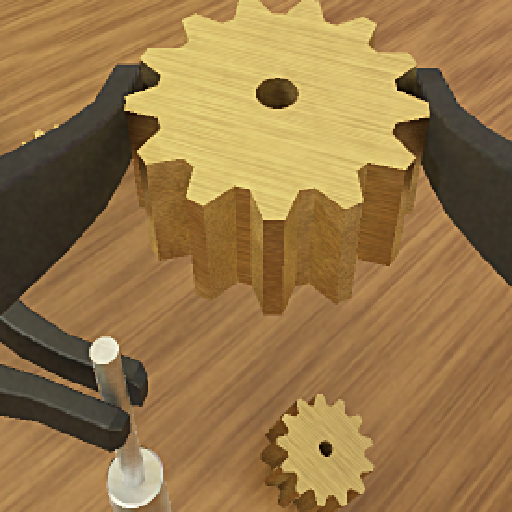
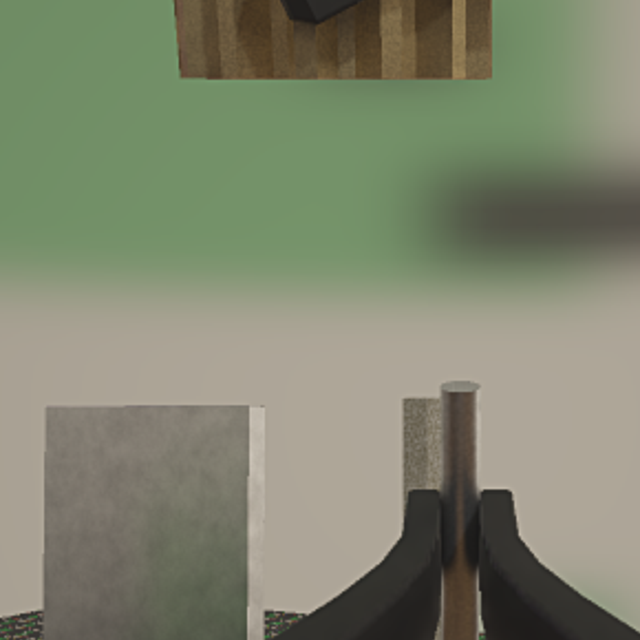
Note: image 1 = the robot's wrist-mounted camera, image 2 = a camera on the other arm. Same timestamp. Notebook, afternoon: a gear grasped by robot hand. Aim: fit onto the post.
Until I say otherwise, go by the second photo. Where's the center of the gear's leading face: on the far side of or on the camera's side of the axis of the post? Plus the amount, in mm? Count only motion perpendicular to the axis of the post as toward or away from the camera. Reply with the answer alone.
27 mm to the far side

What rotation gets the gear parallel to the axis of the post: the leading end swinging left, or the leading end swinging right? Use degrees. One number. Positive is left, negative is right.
0
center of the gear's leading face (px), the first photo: [275, 190]
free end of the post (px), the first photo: [104, 350]
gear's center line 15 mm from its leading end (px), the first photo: [276, 126]
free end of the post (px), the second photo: [460, 386]
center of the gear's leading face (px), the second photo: [338, 79]
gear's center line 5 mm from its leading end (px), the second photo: [336, 40]
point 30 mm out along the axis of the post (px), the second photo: [460, 136]
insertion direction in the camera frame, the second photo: [0.00, 0.95, 0.31]
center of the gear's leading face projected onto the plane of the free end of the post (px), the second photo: [347, 336]
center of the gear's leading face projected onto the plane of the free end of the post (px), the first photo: [274, 311]

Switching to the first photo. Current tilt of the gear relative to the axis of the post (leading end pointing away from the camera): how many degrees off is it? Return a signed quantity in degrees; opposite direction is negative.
0
